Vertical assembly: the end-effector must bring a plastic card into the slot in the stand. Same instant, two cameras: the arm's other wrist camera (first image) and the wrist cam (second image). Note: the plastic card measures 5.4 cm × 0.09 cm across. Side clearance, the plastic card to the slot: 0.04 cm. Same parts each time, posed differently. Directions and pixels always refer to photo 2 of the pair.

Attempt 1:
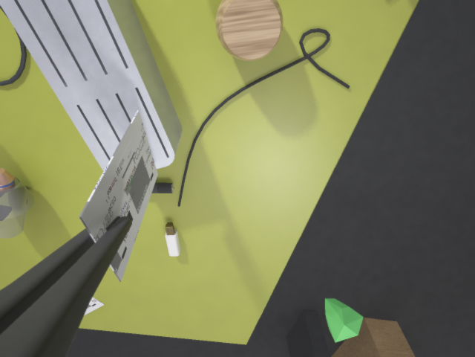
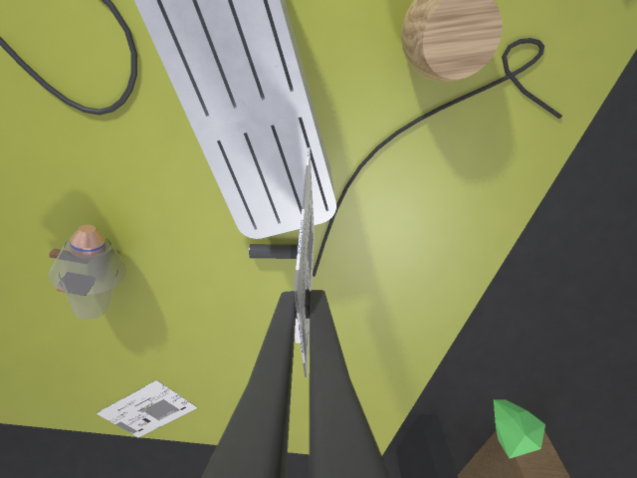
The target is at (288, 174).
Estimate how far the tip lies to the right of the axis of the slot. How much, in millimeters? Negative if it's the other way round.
12.0
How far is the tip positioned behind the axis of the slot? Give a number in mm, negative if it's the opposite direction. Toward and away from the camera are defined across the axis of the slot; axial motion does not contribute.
5.0
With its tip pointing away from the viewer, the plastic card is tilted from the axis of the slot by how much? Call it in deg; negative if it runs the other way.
-10

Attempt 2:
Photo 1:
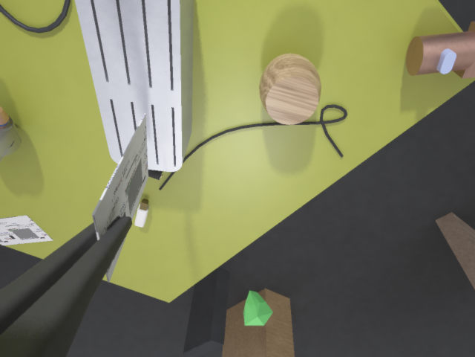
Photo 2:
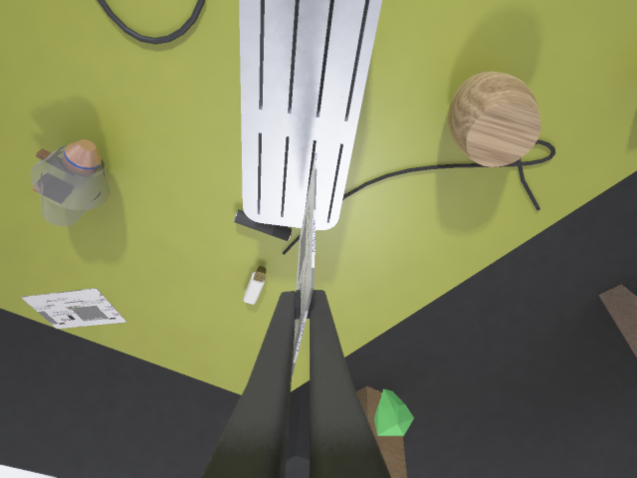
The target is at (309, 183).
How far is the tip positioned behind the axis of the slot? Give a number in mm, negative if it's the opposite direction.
-5.7
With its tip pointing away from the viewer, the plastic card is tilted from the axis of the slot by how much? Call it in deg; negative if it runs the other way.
2
